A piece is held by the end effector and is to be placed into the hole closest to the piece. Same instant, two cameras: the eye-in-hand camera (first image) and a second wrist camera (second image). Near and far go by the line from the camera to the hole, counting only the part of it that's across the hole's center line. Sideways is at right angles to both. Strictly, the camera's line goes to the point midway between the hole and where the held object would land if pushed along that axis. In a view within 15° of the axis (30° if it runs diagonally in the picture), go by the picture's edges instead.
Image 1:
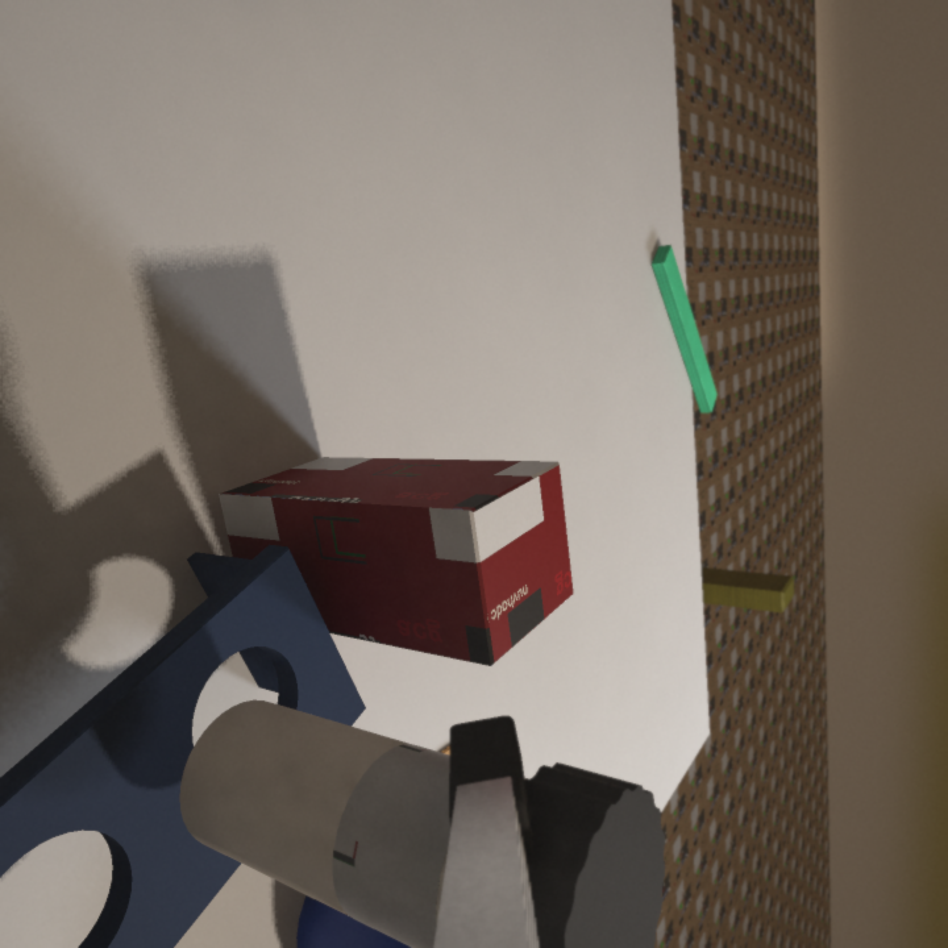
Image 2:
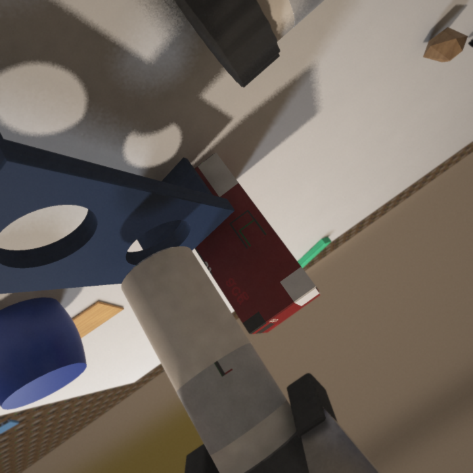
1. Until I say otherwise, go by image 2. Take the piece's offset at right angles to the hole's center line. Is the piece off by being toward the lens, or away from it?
Toward the lens, 13 mm.

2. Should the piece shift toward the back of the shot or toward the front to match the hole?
Toward the back

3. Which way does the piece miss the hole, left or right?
left
